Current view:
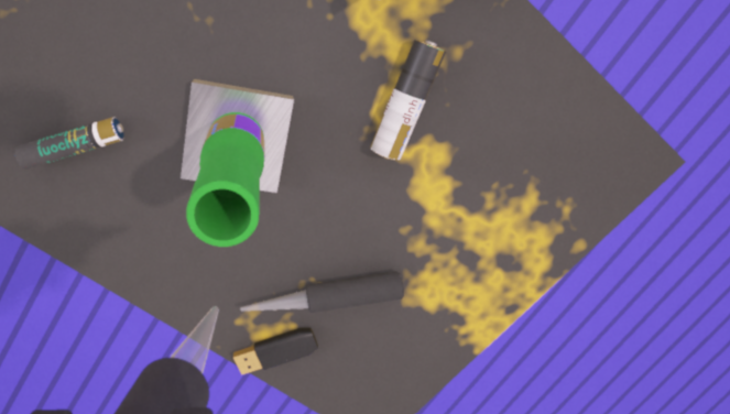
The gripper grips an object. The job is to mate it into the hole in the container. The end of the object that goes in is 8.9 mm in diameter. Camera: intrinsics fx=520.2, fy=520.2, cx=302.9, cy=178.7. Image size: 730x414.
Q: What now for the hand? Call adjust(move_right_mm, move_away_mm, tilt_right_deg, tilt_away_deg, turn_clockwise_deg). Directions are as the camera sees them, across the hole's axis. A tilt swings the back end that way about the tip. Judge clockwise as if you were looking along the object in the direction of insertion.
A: adjust(-2.0, -12.7, 9, 8, 0)
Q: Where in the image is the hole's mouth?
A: (222, 215)
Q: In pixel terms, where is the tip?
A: (215, 309)
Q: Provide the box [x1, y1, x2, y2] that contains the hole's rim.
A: [194, 188, 251, 240]
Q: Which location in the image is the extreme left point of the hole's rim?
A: (194, 211)
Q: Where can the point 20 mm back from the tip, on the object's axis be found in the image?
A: (193, 351)
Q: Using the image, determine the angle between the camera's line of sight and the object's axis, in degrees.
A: 29
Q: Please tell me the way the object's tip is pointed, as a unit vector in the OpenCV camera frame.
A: [0.06, -0.20, 0.98]
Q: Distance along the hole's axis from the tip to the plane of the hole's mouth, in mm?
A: 28.3 mm
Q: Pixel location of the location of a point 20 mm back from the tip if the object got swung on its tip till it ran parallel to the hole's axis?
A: (207, 364)
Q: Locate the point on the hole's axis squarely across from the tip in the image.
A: (214, 264)
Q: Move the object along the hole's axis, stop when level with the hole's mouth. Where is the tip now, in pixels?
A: (223, 254)
